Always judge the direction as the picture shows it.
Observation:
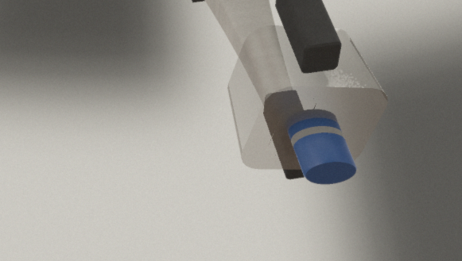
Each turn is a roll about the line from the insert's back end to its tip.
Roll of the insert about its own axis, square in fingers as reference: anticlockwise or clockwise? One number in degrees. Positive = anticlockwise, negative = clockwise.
-13
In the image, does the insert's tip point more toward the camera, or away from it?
toward
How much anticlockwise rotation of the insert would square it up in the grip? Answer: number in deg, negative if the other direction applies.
+13
